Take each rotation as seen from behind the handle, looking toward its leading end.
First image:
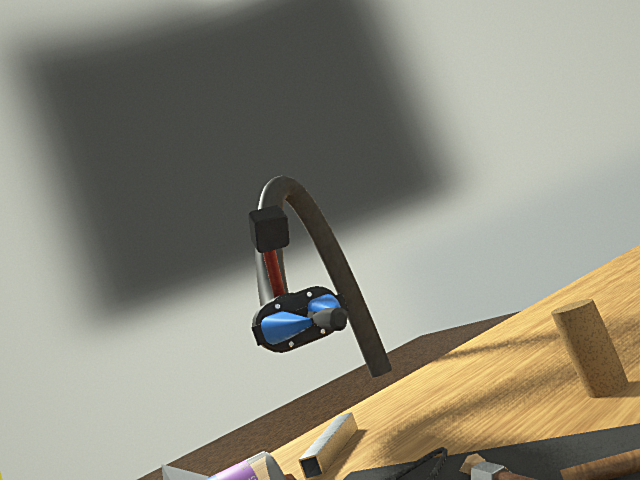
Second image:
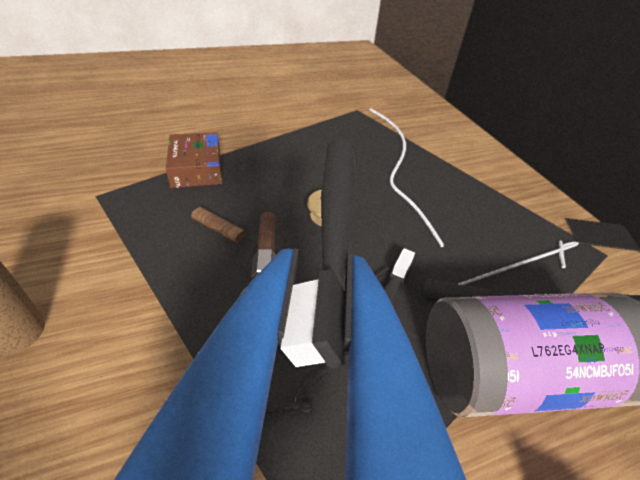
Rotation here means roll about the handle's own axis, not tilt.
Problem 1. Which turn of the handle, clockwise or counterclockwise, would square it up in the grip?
clockwise
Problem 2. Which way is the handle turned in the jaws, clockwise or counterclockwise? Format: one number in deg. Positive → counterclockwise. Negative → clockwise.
26.9
